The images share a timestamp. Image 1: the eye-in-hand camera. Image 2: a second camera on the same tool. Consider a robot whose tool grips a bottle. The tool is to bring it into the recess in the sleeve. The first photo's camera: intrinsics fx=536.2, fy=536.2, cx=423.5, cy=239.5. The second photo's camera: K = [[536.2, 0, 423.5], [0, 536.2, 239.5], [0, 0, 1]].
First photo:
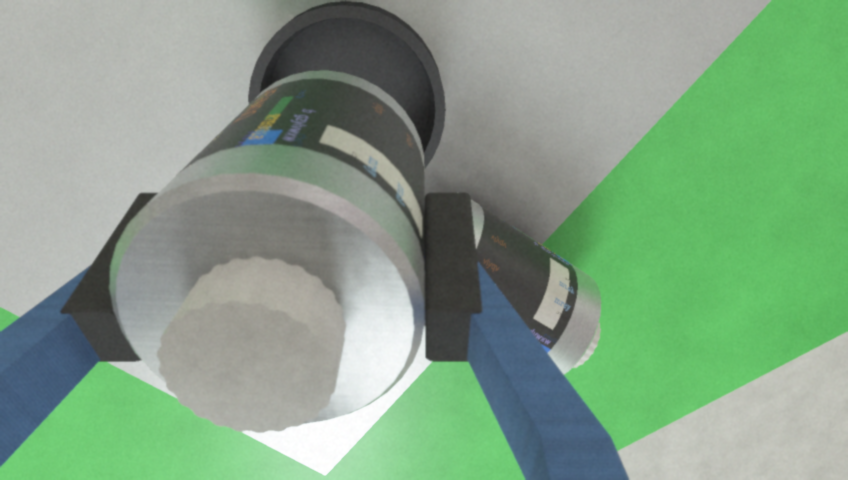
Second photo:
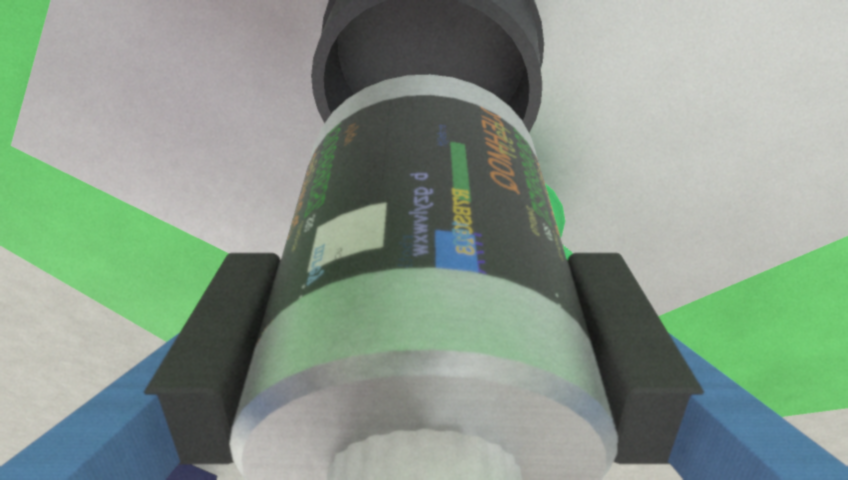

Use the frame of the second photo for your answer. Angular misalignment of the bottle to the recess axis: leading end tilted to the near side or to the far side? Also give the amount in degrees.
far side, 8 degrees
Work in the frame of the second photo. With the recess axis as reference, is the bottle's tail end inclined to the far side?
no
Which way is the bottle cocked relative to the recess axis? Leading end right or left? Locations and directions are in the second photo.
left
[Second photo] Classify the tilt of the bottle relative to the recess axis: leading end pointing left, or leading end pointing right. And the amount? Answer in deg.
left, 4 degrees
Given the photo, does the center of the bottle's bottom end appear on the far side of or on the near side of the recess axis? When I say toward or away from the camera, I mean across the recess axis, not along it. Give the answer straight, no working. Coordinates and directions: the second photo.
near side
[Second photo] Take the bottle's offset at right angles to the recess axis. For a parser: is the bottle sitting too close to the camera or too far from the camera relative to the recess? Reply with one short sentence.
It is too close to the camera.
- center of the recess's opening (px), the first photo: [348, 111]
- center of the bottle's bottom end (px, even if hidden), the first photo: [331, 164]
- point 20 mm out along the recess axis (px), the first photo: [345, 121]
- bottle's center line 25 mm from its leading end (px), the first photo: [317, 200]
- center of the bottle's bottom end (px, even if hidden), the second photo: [424, 176]
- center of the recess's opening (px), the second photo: [425, 97]
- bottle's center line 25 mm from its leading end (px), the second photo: [424, 244]
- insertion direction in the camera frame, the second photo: [0.08, -0.75, 0.66]
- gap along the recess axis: 45.6 mm
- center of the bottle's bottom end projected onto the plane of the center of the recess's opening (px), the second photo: [436, 76]
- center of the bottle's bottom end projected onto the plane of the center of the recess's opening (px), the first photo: [340, 133]
